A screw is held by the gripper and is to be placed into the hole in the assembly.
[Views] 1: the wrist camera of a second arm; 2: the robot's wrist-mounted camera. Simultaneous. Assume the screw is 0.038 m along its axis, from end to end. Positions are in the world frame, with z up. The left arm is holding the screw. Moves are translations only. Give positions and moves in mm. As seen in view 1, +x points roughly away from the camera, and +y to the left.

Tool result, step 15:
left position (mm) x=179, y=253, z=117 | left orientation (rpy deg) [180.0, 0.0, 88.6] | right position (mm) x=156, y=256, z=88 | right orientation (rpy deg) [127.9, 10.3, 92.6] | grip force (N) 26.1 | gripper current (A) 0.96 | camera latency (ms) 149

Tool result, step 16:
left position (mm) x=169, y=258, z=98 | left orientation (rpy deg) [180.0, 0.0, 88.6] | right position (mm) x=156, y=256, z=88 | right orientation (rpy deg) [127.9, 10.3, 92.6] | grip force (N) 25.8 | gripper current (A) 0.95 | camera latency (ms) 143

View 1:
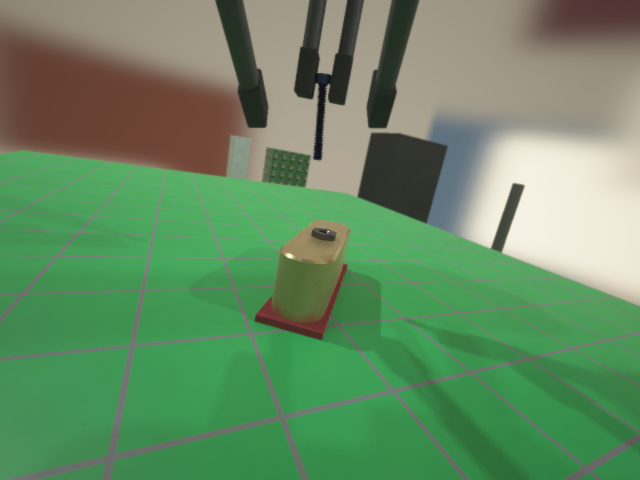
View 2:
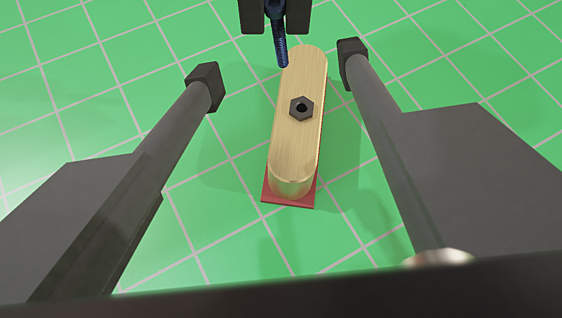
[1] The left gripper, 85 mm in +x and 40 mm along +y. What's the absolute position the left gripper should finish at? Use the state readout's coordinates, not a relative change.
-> x=254, y=298, z=98
